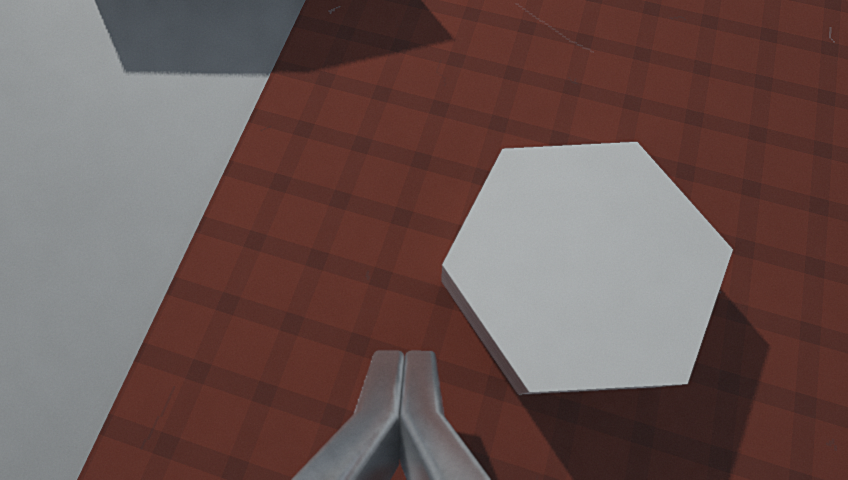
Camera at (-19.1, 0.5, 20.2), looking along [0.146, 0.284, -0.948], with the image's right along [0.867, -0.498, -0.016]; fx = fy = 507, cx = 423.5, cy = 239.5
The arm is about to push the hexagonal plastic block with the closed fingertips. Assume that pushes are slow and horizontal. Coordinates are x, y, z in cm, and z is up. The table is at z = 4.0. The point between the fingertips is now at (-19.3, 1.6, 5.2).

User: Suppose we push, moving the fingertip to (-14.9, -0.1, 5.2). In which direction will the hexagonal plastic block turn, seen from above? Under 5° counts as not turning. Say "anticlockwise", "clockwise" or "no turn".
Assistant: anticlockwise

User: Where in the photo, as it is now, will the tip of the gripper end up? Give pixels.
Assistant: (568, 350)

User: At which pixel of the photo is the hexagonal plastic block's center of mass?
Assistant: (578, 266)

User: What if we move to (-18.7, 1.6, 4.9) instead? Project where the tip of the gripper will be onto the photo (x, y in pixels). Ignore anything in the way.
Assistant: (423, 367)
